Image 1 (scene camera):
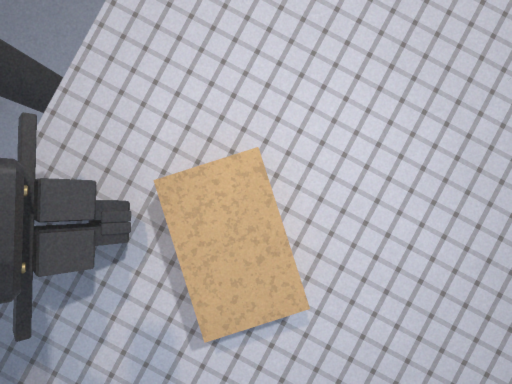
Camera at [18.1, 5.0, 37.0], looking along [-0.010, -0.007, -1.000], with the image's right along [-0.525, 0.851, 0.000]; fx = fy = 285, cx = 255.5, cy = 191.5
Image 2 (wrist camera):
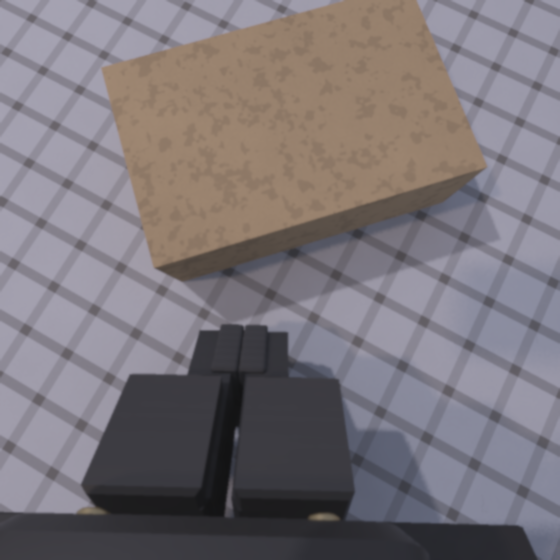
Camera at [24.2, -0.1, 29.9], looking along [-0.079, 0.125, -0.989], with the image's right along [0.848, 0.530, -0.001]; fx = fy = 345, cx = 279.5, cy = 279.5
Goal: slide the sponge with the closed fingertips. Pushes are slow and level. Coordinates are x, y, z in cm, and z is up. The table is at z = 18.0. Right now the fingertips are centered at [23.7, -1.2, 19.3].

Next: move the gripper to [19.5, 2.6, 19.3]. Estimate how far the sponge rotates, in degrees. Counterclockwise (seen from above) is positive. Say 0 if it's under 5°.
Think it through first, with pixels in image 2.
The push goes from [246, 354] to [200, 180].
In image 2, it goes mostly up.
The center of mass is at [288, 141].
The push's line passes left of the center of mass.
Pushing up, left of the center of mass, turns it clockwise.
Answer: -28
